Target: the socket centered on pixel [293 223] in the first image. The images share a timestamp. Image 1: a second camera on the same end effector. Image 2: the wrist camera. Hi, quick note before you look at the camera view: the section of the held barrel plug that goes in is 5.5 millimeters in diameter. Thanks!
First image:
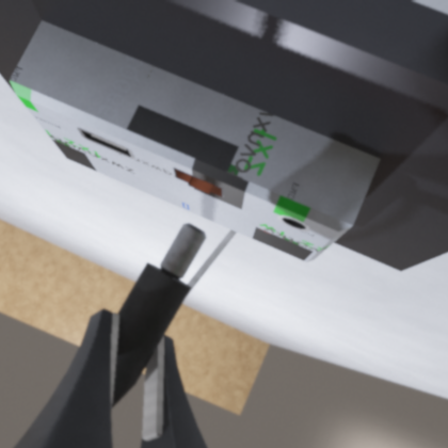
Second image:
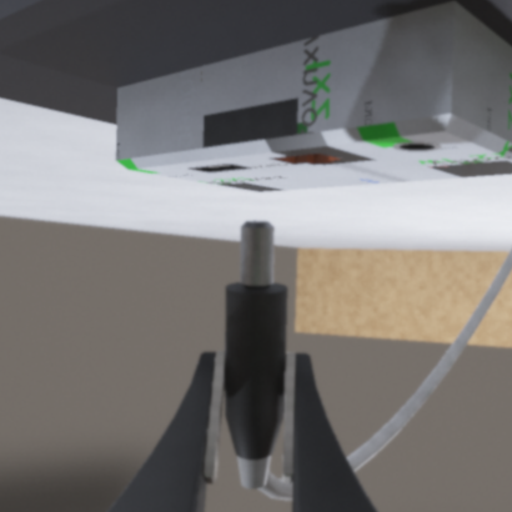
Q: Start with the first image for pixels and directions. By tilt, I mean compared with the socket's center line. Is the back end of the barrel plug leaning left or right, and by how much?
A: Left, 6.0°

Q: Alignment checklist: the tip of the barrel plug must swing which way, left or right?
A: left

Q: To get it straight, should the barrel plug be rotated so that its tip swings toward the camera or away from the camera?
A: Away from the camera

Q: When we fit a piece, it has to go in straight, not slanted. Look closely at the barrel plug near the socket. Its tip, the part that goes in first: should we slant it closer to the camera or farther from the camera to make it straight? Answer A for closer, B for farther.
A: B

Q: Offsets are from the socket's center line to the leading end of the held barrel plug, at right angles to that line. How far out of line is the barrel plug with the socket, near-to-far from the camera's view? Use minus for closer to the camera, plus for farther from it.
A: -18.7 mm

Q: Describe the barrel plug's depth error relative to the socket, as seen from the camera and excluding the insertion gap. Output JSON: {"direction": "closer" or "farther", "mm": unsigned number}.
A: {"direction": "closer", "mm": 18.7}

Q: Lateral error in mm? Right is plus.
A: -18.8 mm

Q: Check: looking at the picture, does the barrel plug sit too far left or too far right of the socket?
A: Too far left
